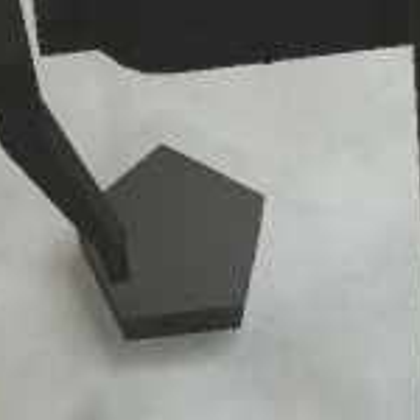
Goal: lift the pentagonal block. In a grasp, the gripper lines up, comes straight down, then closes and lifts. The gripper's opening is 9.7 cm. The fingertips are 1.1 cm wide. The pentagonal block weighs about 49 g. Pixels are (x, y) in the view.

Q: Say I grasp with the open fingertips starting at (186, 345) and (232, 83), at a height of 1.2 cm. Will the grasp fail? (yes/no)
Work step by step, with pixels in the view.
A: Way in: clear.
The fingers overlap it by 0.9 cm from their tips.
Width at the pads: 5.2 cm
Once gripped, the pads press on it about 20° from head-on.
Weight: about 49 g
Center of mass: (173, 248), 1.0 cm horizontally from the middle of where it's gripped
The pads can hold that.
Answer: no
